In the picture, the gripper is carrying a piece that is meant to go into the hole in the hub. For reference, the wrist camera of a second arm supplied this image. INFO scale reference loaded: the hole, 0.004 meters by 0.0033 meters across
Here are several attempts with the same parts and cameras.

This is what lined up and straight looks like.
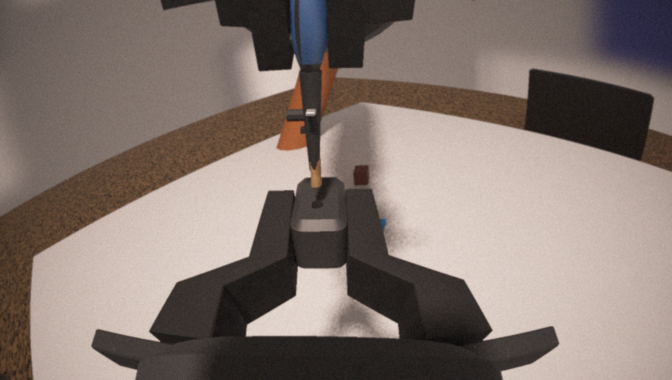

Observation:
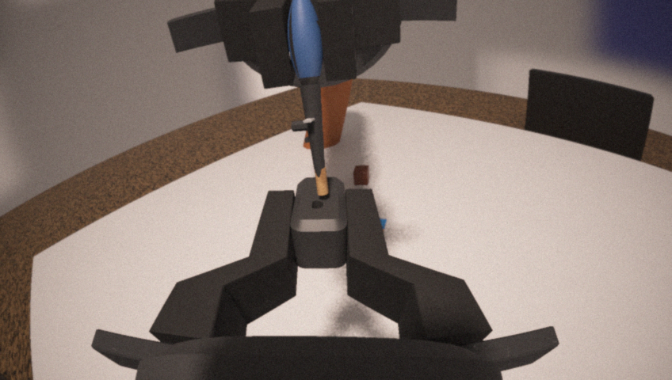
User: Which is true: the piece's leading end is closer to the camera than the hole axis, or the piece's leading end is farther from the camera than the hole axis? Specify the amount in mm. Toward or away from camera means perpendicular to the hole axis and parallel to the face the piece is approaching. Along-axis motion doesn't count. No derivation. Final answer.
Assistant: Farther, 2.6 mm
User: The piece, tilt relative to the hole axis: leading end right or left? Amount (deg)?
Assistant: Right, 4 degrees
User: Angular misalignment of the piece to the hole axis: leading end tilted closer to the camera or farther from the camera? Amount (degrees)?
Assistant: Closer, 11 degrees
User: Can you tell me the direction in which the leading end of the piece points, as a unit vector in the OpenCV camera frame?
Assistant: [0.10, 0.94, 0.34]

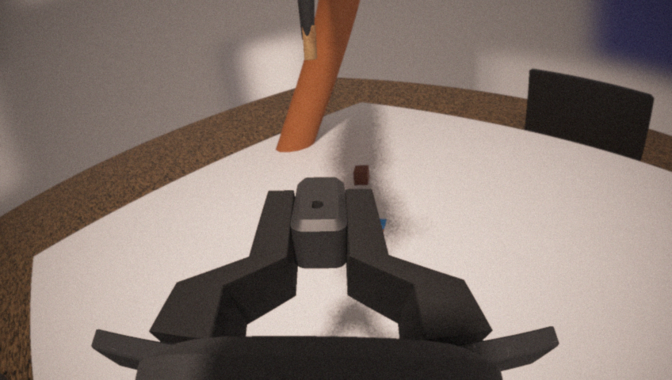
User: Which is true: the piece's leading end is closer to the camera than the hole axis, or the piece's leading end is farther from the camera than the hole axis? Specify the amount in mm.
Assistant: Closer, 3.2 mm
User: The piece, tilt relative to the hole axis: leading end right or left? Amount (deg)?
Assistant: Right, 1 degree
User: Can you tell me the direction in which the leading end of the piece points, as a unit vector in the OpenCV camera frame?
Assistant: [0.04, 0.86, 0.51]

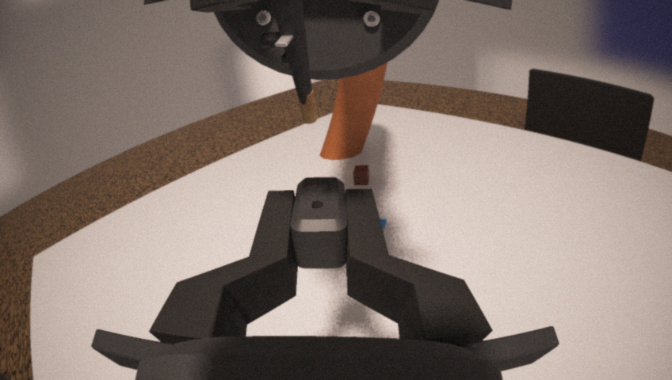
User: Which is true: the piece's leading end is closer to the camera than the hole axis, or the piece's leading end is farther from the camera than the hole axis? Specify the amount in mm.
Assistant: Closer, 7.7 mm
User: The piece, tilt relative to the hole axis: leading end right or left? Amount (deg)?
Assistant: Right, 7 degrees
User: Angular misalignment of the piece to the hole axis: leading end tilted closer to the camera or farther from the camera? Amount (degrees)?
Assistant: Farther, 22 degrees
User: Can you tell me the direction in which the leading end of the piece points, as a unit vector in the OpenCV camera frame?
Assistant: [0.09, 0.60, 0.80]

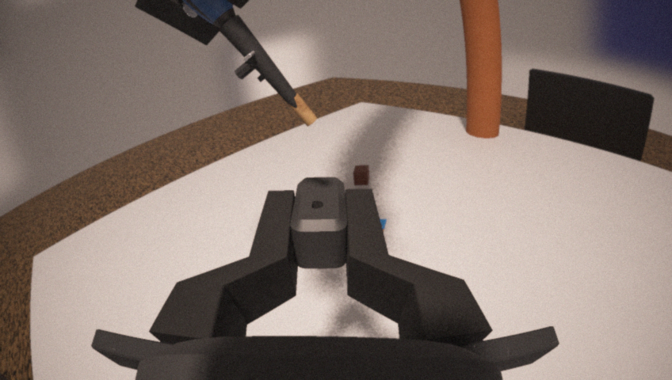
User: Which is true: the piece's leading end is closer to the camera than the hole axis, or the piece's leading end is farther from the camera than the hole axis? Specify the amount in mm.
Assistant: Closer, 2.2 mm
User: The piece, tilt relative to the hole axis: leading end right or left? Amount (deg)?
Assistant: Right, 35 degrees
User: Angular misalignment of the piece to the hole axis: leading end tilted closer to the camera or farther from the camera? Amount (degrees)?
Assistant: Farther, 1 degree
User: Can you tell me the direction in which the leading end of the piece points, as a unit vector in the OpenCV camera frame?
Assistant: [0.57, 0.67, 0.47]
